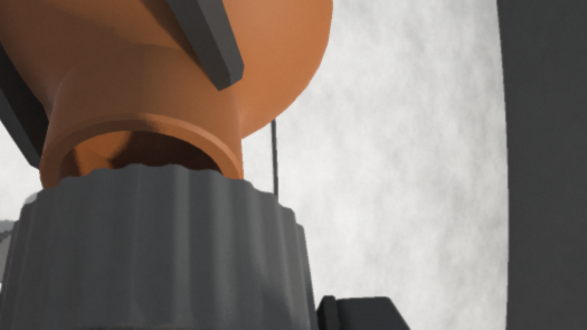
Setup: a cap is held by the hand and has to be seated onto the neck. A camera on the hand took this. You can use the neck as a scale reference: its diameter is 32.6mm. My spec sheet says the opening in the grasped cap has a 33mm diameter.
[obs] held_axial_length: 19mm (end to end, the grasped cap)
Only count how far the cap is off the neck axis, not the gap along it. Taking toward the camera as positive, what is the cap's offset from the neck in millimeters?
7.9 mm
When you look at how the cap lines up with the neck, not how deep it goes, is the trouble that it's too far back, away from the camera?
No
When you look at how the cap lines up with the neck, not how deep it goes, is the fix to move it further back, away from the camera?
Yes
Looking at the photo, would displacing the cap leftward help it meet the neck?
Yes
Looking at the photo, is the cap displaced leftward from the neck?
No
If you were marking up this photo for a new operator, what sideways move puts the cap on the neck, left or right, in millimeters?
Left, 3.2 mm
